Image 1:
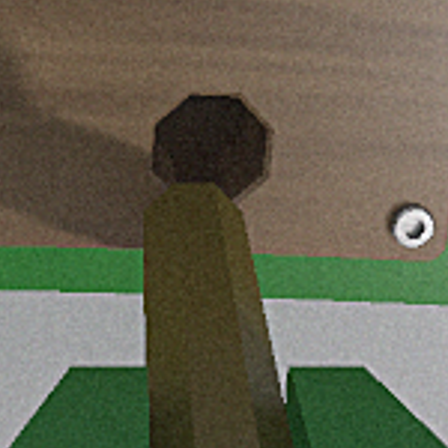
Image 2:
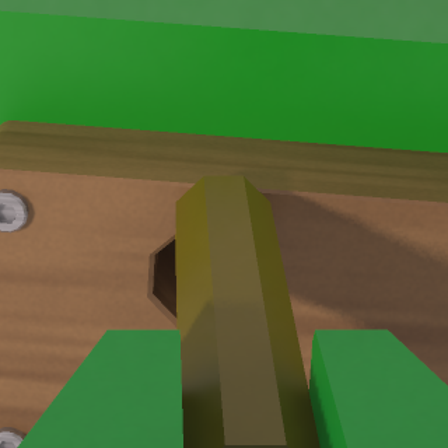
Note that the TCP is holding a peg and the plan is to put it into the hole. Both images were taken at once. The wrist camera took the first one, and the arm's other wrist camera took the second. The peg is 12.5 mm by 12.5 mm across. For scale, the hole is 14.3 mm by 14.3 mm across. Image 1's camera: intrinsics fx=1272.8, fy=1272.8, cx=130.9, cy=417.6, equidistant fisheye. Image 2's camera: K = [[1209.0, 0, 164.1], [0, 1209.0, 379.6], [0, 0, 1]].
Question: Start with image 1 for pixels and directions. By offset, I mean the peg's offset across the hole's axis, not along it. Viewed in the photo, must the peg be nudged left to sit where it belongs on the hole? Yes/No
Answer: No
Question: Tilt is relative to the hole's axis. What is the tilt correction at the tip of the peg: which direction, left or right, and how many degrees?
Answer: Left, 3°
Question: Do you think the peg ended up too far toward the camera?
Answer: No
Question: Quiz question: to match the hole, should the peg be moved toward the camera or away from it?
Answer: Toward it
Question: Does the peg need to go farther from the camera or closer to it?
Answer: Closer to the camera, by 8.7 mm.
